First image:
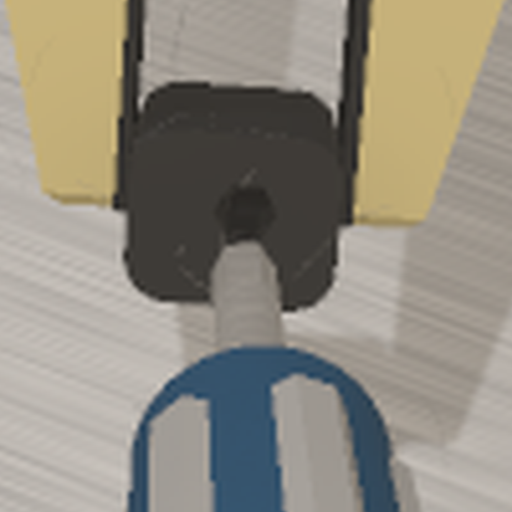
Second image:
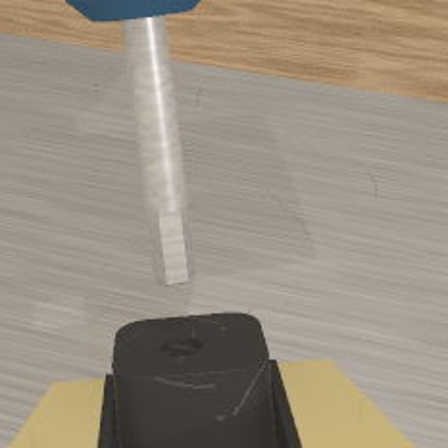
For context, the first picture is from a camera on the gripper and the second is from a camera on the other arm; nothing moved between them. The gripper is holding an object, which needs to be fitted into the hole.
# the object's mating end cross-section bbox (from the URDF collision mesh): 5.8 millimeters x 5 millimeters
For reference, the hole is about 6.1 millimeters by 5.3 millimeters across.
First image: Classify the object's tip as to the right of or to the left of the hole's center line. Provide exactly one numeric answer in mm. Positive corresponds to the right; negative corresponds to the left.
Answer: 0
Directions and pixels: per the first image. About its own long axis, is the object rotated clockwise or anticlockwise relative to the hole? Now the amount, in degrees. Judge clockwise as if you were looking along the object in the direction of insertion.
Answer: Anticlockwise, 7.9 deg
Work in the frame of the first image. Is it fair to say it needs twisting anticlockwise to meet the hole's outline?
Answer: No
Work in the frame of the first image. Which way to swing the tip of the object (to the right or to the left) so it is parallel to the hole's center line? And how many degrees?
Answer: Right, 2.1 deg
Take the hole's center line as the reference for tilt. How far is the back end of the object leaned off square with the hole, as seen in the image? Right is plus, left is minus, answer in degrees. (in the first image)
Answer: 2.1°
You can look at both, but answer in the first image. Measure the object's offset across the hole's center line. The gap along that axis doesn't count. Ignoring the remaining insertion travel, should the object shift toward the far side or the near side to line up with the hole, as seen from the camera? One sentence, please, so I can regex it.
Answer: It should shift toward the near side.
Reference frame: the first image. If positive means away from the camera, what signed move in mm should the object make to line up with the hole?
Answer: -2 mm
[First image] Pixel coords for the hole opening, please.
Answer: [245, 213]
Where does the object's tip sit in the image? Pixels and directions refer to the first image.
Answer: [243, 269]
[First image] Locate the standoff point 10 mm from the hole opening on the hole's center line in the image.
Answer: [245, 251]
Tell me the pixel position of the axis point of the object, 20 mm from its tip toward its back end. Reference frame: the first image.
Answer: [251, 362]
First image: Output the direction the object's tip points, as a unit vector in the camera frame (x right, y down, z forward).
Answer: [-0.02, -0.21, 0.98]
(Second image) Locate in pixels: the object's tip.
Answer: [175, 279]
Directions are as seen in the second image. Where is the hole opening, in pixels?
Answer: [181, 346]
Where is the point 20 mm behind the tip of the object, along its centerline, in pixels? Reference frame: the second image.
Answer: [157, 131]
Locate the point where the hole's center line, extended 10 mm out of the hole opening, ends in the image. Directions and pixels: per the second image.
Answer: [174, 272]
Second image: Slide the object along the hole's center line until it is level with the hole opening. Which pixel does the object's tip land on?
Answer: [180, 338]
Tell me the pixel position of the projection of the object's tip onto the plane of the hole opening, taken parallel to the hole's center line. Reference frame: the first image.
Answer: [243, 236]
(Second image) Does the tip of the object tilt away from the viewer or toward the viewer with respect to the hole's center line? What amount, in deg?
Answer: Toward, 0.5 deg
